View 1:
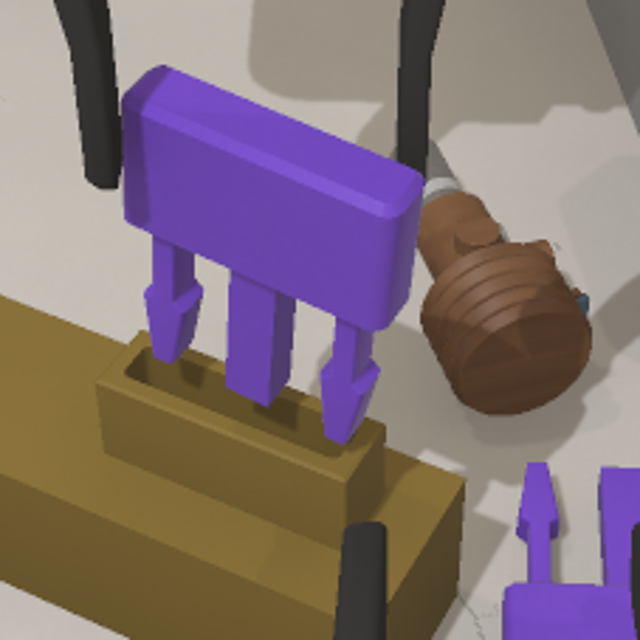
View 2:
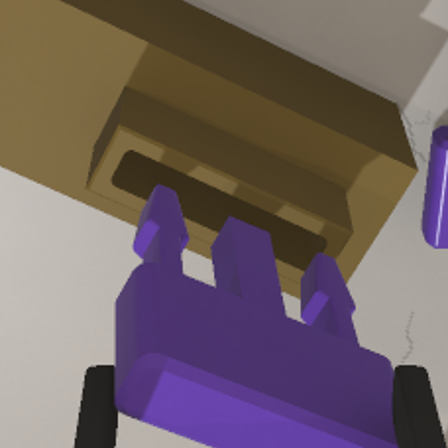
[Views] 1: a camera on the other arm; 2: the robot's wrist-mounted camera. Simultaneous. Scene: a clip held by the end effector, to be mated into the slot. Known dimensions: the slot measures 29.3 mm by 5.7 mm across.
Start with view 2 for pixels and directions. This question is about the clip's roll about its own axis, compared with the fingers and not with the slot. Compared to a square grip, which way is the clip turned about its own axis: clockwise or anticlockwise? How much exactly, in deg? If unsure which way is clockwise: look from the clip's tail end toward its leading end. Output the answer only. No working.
clockwise, 28°
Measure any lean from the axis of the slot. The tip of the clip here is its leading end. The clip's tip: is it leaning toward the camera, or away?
toward
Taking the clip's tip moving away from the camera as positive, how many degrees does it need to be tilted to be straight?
2°
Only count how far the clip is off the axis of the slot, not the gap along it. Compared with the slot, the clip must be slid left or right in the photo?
Left
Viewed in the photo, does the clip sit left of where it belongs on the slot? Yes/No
No
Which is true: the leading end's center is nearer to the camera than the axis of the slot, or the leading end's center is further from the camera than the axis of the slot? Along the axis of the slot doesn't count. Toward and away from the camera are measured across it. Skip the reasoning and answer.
further
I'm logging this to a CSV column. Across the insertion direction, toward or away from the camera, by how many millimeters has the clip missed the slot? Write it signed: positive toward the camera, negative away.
-1.5
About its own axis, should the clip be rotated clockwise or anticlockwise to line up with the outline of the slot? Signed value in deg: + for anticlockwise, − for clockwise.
1
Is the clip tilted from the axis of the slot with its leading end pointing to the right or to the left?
left
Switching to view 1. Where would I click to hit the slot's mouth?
(239, 401)
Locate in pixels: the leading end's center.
(257, 385)
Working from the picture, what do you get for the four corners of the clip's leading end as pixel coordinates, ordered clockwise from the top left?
(174, 328), (365, 416), (344, 445), (151, 355)
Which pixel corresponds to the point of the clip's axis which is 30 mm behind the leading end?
(268, 197)
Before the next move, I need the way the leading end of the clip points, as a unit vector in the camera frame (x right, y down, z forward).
[-0.11, 0.72, 0.69]
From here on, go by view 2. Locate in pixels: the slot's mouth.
(220, 212)
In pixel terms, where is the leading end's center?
(239, 238)
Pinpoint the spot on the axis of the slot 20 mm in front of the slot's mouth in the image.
(221, 293)
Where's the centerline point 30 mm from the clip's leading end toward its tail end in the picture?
(263, 384)
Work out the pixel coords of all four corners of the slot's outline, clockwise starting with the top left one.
(127, 147), (330, 240), (309, 273), (108, 183)
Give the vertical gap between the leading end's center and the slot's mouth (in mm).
4.2 mm
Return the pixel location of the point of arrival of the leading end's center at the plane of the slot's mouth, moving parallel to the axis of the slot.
(239, 222)
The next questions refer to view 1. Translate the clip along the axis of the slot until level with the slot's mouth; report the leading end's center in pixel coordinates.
(258, 410)
